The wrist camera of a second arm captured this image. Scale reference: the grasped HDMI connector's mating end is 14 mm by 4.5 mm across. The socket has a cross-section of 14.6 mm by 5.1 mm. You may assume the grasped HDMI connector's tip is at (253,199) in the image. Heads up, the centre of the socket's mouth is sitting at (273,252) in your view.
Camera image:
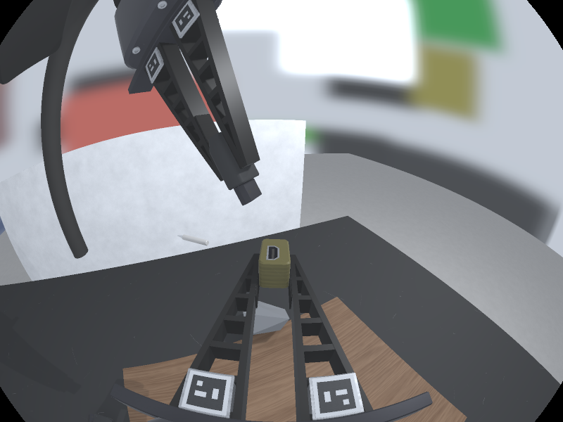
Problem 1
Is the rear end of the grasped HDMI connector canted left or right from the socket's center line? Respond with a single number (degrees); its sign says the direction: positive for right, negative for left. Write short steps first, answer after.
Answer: Leading end at (253,199)
30 mm back along its center line: (225,143)
If it were straight, that would be at (254,135)
The difference has a component of 30.3 px left
At about 2.13 px/mm, that's 30.3 / 2.13 = 14.2 mm
Its rear end leans asin(14.2 / 30) = 28° that way, so its leading end points right
So: -28
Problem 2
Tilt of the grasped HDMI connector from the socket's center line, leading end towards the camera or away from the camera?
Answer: Towards
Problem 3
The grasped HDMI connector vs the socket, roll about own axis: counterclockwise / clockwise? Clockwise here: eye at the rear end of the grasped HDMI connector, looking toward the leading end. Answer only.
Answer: Clockwise
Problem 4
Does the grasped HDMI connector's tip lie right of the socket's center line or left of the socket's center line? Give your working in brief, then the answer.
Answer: Leading end at (253,199), socket at (273,252)
Gap along the axis ≈ 31.0 mm
Pushed straight in, it lands at (254,256)
Its miss has a component of 18.8 px left
Scale that way ≈ 1.85 px/mm
Offset = 18.8 / 1.85 = 10.2 mm
So: Left
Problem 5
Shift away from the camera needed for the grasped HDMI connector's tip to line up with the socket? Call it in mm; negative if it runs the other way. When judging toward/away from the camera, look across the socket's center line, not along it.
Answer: 4.6
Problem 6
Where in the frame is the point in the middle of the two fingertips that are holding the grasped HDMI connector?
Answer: (239,170)
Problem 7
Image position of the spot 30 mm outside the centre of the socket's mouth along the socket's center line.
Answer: (274,199)
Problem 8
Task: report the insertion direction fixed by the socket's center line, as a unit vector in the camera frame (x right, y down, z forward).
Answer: [-0.04, 0.95, 0.31]
